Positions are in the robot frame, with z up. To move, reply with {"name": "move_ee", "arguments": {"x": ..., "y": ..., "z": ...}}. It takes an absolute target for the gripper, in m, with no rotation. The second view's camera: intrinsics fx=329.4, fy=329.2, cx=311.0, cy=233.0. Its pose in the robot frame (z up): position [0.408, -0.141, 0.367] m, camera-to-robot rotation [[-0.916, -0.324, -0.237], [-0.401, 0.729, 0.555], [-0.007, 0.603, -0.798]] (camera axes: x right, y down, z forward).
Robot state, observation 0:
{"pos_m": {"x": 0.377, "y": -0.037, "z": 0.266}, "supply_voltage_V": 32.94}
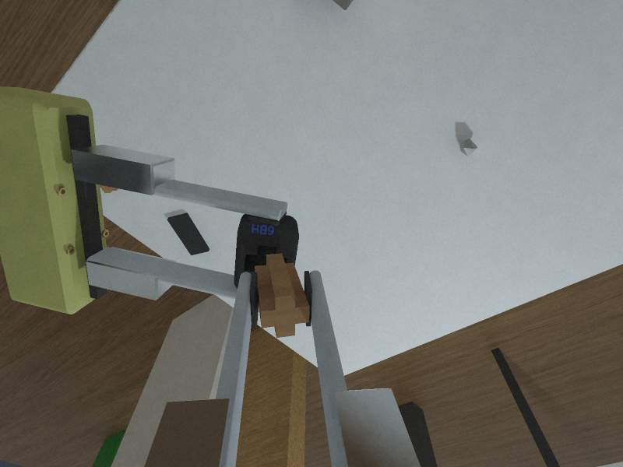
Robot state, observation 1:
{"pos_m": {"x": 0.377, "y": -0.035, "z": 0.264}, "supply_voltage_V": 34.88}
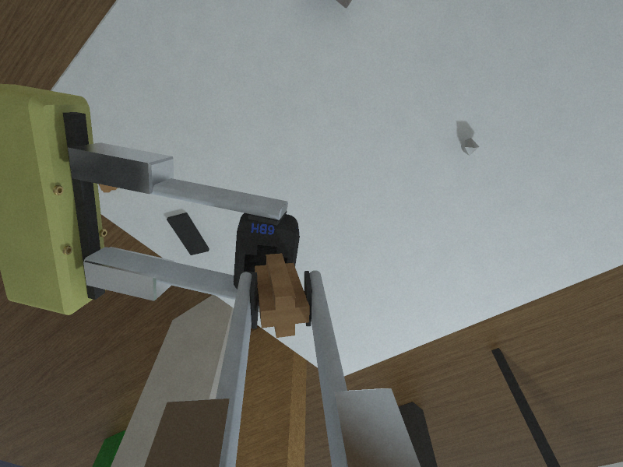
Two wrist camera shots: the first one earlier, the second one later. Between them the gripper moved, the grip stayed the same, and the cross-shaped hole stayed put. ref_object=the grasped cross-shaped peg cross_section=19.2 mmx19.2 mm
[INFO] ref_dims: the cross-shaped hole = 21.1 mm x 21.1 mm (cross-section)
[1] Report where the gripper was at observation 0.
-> {"x": 0.377, "y": -0.037, "z": 0.266}
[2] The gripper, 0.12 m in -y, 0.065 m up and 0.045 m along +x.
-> {"name": "move_ee", "arguments": {"x": 0.422, "y": -0.155, "z": 0.329}}
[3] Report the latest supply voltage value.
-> 34.88 V
